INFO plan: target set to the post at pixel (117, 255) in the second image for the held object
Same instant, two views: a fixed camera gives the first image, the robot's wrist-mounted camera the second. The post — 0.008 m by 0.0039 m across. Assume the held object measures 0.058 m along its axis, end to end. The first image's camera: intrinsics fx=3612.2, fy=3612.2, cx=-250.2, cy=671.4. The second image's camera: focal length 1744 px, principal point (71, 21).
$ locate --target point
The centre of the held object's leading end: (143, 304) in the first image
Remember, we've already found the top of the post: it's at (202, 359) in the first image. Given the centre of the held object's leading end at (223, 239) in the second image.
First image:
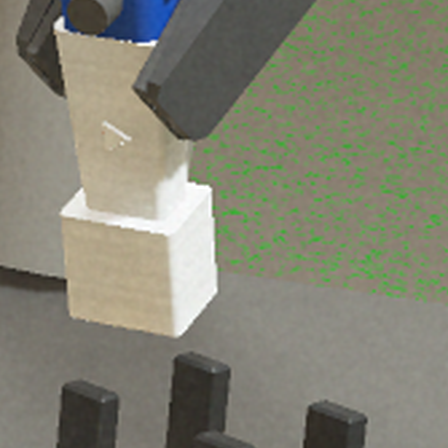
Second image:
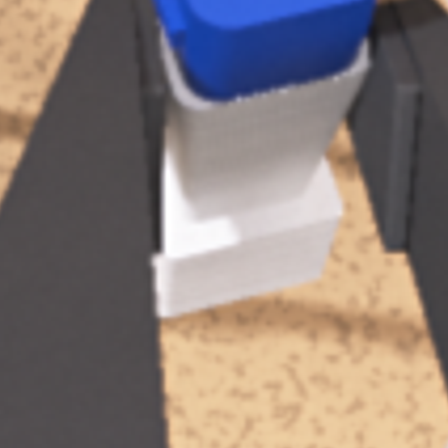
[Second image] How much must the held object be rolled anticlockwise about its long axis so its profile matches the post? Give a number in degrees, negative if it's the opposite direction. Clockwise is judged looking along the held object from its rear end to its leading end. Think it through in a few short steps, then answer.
Across its leading end, its midline runs from (141, 260) to (303, 219)
Matched to the post, that would run from (138, 234) to (308, 244)
So it's rolled about 19° anticlockwise
=> -19
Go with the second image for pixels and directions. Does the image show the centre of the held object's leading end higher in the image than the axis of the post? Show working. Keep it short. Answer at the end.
Leading end at (223, 239), post at (117, 255)
Gap along the axis ≈ 5.7 mm
Pushed straight on, it lands at (216, 243)
Its miss has a component of 11.6 px toward the top of the picture
Scale that way ≈ 9.46 px/mm
Offset = 11.6 / 9.46 = 1.2 mm
=> yes
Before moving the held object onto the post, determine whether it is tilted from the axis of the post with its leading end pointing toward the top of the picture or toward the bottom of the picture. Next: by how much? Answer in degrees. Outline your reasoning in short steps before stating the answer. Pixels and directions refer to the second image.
Leading end at (223, 239)
30 mm back along its center line: (246, 113)
If it were straight, that would be at (269, 211)
The difference has a component of 100.1 px toward the top of the picture
At about 11.4 px/mm, that's 100.1 / 11.4 = 8.8 mm
Its rear end leans asin(8.8 / 30) = 17° that way, so its leading end points toward the bottom of the picture
=> down, 17 degrees
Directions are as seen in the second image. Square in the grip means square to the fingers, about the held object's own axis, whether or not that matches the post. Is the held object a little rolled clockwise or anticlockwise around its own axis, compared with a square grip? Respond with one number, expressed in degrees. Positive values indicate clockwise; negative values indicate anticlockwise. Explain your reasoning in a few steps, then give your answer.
Across its leading end, its midline runs from (141, 260) to (303, 219)
Square in the fingers, that would run from (138, 240) to (307, 238)
So it's rolled about 14° anticlockwise
=> -14
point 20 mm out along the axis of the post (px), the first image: (216, 222)
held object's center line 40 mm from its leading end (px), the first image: (125, 53)
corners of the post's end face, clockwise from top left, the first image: (177, 354), (191, 351), (227, 364), (214, 367)
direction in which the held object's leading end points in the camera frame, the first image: [0.13, 0.79, 0.60]
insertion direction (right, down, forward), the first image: [-0.04, 0.92, 0.39]
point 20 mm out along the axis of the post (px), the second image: (133, 240)
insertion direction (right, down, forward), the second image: [-0.05, 0.20, 0.98]
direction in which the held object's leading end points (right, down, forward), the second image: [0.01, 0.48, 0.88]
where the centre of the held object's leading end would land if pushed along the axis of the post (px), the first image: (139, 342)
